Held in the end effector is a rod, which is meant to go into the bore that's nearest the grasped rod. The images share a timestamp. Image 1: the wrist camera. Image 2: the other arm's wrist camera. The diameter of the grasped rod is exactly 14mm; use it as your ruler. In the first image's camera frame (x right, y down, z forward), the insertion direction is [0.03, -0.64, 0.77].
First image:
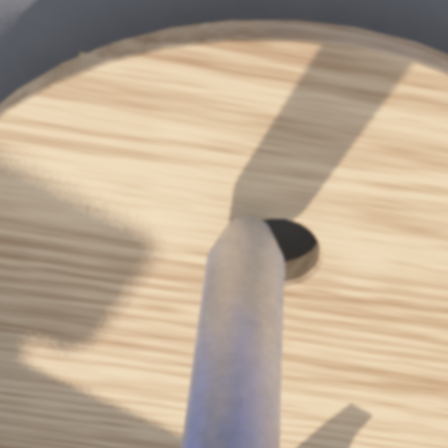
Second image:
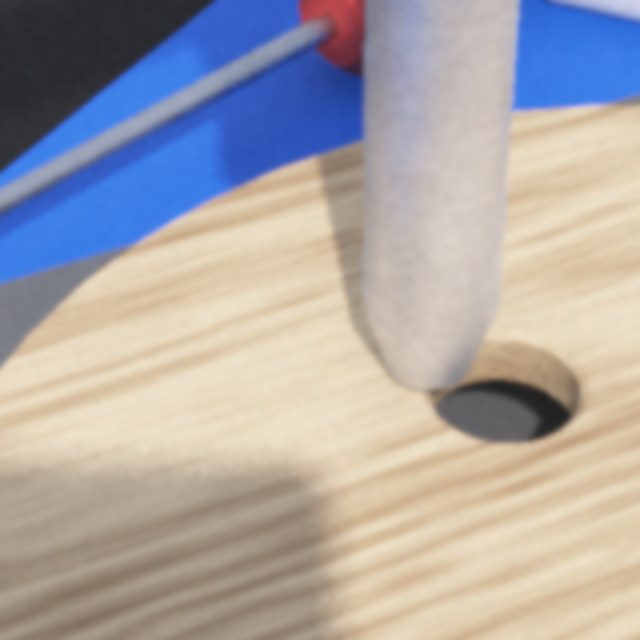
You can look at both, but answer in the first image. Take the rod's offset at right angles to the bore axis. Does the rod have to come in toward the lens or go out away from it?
out
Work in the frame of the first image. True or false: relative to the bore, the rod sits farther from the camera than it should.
False
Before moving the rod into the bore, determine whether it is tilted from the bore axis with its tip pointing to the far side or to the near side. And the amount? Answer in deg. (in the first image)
far side, 2°
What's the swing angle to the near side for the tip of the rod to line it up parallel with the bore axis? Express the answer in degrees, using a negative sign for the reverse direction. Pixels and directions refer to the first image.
2
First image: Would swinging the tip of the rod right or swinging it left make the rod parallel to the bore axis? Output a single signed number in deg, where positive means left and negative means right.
-1
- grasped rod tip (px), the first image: [247, 235]
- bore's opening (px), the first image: [278, 253]
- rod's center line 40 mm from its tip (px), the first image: [234, 401]
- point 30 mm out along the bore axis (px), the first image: [270, 374]
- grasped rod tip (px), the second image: [428, 362]
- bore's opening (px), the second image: [504, 385]
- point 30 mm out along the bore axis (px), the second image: [523, 155]
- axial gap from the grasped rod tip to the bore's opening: 1.8 mm
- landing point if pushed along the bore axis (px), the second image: [428, 374]
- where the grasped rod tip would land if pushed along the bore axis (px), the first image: [248, 228]
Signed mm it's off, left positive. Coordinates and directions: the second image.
8.2 mm
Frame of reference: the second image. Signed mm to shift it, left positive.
-8.2 mm
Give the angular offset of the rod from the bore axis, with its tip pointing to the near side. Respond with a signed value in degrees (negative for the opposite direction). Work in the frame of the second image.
2
